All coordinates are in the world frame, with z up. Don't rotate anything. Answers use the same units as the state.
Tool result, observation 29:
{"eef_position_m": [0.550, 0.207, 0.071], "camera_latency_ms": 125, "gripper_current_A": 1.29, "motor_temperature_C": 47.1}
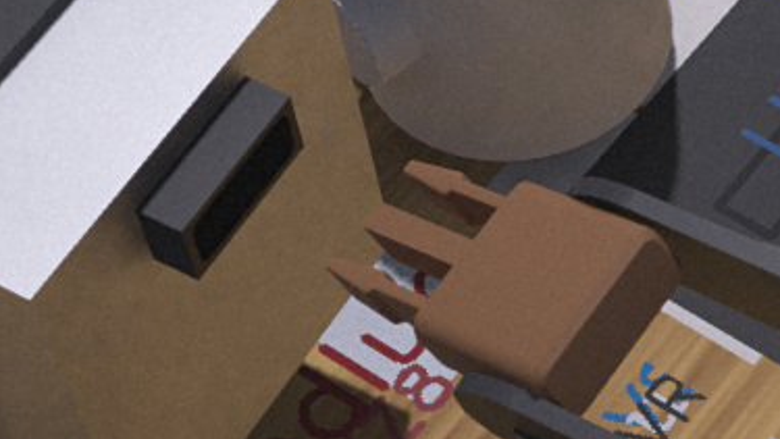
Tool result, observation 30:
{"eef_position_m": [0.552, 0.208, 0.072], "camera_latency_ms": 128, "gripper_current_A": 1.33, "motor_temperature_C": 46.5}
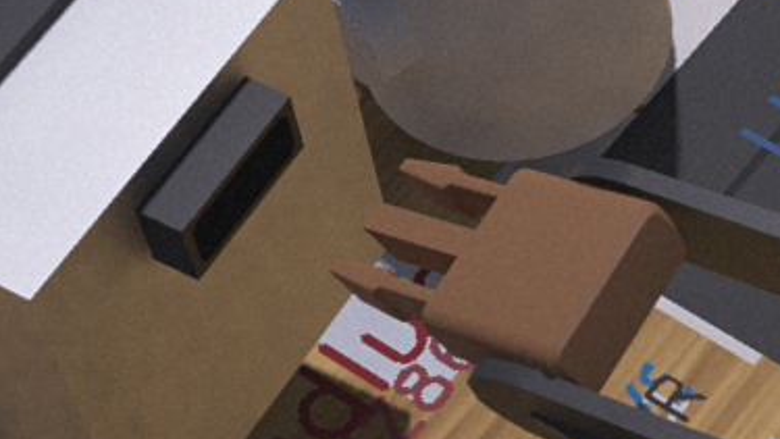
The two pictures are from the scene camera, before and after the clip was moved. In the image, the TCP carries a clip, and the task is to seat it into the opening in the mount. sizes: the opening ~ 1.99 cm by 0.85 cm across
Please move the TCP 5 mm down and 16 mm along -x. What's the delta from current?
[-0.016, 0.000, -0.005]
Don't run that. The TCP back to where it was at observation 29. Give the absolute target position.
[0.550, 0.207, 0.071]
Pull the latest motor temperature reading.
46.5 C
